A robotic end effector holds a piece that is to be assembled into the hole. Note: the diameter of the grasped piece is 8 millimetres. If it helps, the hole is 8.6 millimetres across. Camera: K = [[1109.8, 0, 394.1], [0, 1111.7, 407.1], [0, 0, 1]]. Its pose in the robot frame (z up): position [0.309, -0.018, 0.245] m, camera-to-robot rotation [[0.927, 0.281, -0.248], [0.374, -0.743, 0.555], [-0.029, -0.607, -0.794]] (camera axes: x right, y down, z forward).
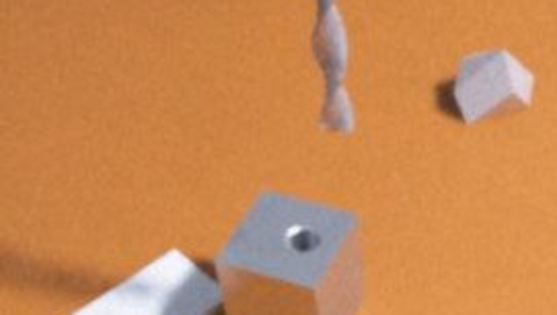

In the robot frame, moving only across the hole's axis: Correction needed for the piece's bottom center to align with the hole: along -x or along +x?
-x

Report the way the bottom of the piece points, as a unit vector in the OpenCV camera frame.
[0.04, 0.64, 0.76]

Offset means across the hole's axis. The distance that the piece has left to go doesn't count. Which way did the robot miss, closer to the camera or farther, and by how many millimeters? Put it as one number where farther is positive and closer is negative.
-8 mm

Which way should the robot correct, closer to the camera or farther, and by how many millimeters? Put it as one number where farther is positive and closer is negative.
+8 mm

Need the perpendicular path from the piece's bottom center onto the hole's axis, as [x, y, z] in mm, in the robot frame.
[-14.0, 1.5, 0.0]

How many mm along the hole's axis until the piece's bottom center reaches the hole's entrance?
42 mm

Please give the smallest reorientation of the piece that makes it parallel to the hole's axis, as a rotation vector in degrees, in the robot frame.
[2, 2, 0]

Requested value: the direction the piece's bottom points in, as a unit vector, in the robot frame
[0.03, -0.04, -1.00]

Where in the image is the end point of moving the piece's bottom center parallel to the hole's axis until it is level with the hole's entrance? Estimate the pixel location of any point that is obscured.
(348, 255)

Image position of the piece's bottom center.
(337, 127)

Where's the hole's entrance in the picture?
(303, 238)

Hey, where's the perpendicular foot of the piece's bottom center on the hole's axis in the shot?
(286, 110)

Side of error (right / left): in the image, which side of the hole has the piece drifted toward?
Right
